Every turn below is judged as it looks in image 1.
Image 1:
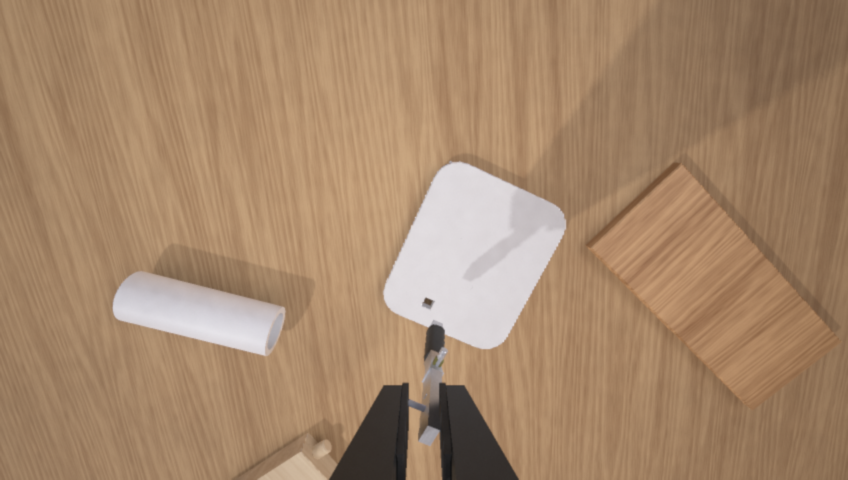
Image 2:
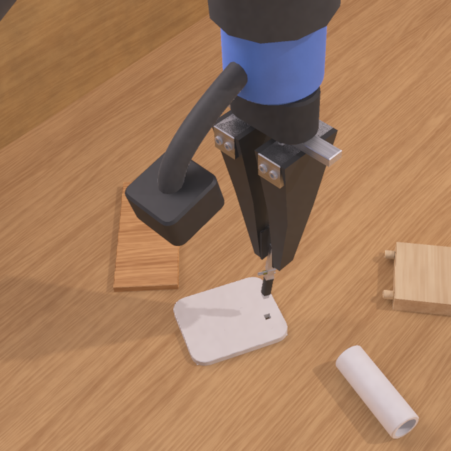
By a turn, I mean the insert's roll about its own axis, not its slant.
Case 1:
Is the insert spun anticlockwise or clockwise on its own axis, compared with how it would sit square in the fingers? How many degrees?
24° clockwise
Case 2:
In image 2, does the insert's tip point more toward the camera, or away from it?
away
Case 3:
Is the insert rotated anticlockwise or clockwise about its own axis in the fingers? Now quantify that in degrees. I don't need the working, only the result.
24° clockwise
